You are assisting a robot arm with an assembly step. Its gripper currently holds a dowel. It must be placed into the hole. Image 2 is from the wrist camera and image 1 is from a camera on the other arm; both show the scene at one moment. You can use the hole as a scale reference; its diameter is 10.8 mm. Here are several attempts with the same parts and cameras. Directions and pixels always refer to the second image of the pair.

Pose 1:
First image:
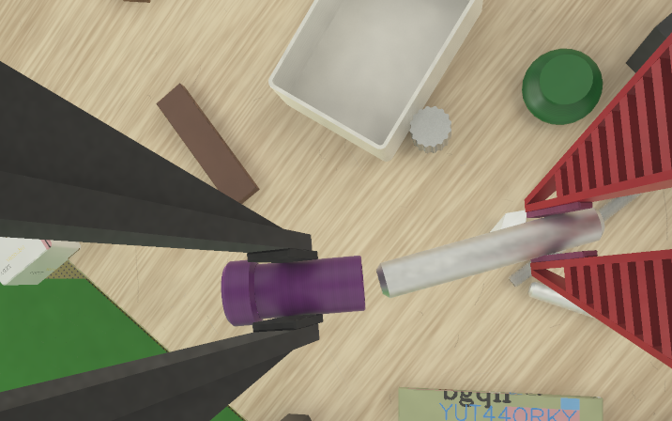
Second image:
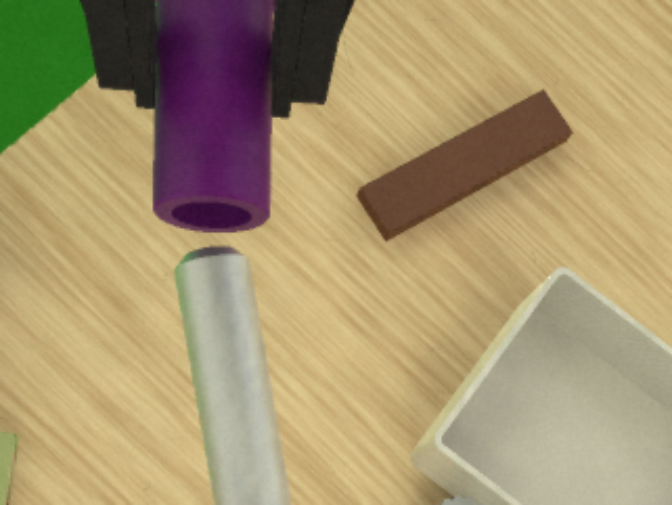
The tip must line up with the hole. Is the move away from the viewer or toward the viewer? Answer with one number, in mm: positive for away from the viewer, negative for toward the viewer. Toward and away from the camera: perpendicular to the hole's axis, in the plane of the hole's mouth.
-2.2

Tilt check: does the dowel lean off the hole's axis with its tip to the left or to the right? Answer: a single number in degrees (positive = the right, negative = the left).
-11
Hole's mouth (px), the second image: (211, 215)
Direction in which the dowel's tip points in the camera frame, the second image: [-0.17, -0.99, 0.00]
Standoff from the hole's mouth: 4.6 mm

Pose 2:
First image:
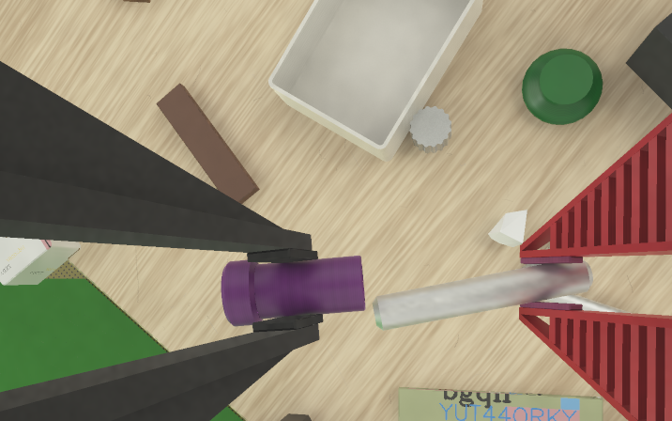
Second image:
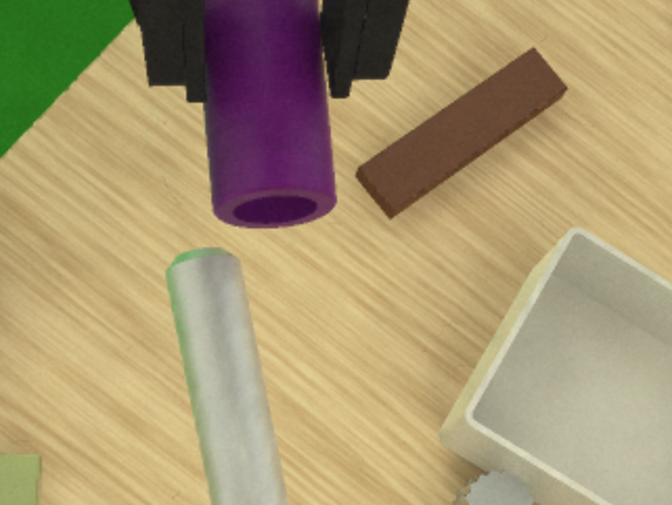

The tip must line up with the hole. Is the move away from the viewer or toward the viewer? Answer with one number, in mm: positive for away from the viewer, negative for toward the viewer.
-9.7

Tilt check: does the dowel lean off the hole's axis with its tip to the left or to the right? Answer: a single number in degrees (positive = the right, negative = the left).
-6
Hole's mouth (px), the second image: (275, 210)
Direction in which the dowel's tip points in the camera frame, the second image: [-0.20, -0.98, 0.00]
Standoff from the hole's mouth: 2.4 mm

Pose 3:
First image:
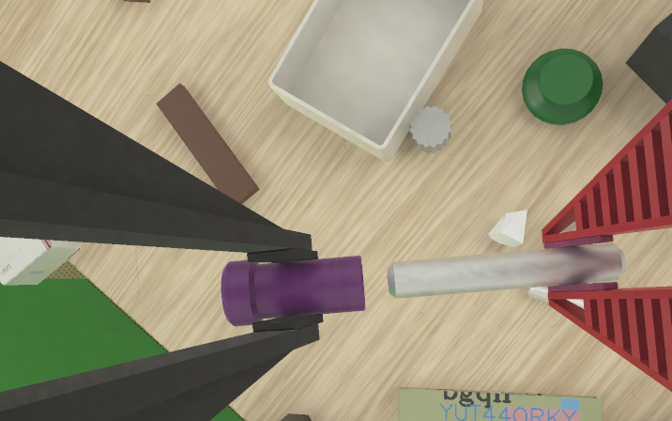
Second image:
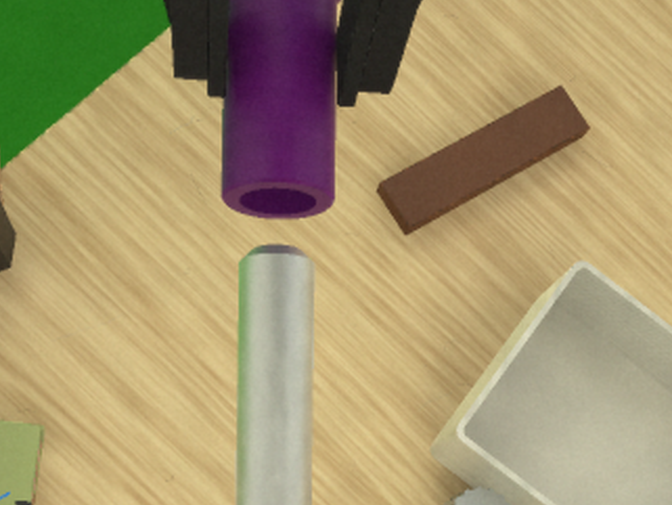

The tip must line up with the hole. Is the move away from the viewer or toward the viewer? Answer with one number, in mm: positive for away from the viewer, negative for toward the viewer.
0.0

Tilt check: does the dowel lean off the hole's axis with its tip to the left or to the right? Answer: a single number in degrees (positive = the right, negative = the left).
0
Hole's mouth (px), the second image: (277, 201)
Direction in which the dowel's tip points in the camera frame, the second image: [0.01, -1.00, 0.03]
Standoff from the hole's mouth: 7.0 mm

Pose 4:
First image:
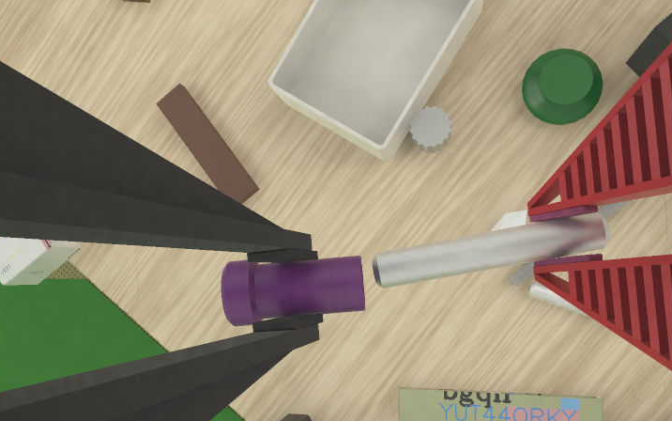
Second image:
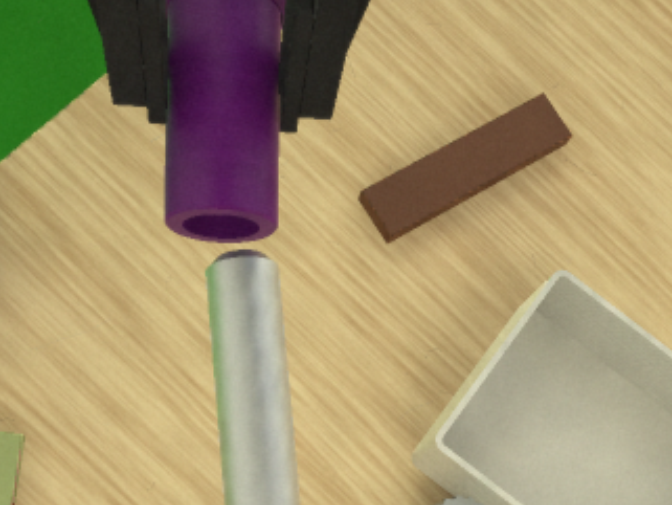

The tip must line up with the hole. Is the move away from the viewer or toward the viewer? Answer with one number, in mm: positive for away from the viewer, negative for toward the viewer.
-3.4

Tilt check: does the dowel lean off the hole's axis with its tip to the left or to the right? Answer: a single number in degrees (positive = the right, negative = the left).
-6
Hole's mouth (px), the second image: (221, 227)
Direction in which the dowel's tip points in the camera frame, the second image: [-0.09, -0.99, 0.11]
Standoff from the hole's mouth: 3.4 mm

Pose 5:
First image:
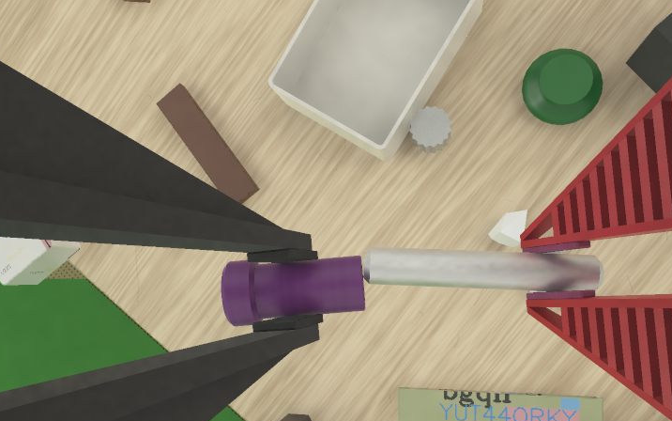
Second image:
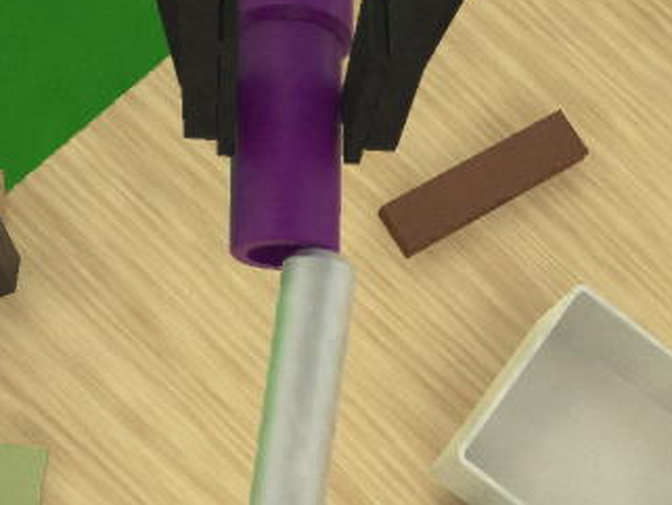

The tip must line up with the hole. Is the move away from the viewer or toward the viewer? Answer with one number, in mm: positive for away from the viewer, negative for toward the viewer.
2.0

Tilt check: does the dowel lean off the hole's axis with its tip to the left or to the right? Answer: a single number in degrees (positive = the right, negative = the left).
7
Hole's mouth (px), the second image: (284, 255)
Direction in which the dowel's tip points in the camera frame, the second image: [0.14, -0.99, 0.04]
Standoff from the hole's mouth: 0.6 mm
